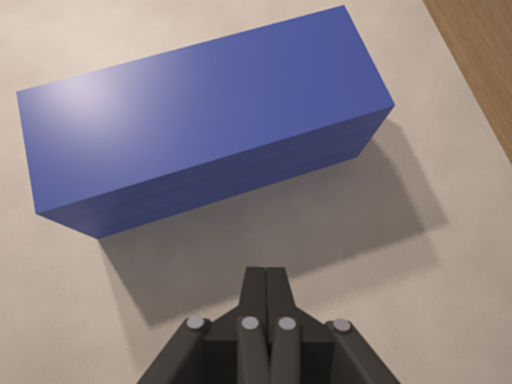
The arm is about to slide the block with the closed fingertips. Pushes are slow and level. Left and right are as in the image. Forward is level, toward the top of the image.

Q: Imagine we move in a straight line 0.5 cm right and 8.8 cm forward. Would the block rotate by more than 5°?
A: Yes.

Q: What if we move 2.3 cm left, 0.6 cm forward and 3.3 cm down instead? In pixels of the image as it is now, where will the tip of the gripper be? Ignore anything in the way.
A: [211, 280]
